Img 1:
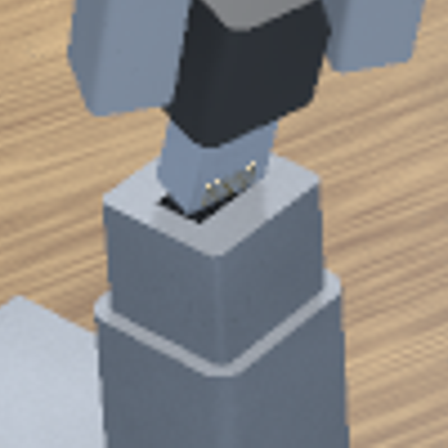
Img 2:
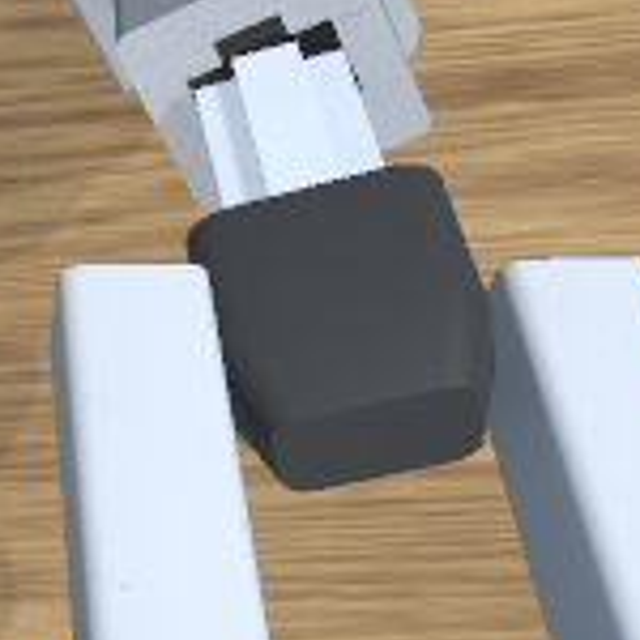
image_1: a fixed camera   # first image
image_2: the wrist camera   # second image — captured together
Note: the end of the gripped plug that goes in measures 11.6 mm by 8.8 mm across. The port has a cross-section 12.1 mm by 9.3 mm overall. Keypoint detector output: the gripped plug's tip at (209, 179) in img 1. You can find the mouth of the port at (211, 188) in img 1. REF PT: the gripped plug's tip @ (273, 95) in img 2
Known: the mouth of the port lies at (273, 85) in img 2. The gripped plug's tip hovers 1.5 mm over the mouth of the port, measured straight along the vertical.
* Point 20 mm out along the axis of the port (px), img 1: (202, 49)
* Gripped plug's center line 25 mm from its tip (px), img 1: (245, 34)
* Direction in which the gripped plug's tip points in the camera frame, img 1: [-0.20, 0.80, 0.57]
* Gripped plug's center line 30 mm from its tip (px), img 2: (367, 408)
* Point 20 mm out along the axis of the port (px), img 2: (304, 222)
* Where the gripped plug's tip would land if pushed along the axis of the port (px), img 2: (271, 86)
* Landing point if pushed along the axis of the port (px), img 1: (210, 189)
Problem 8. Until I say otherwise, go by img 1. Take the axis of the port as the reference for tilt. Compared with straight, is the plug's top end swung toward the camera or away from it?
The top end is swung toward the camera.
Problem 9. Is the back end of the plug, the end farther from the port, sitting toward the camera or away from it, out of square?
Toward the camera
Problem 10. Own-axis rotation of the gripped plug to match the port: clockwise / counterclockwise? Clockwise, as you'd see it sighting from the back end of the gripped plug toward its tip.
Counterclockwise
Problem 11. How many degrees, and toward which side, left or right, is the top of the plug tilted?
12 degrees, right
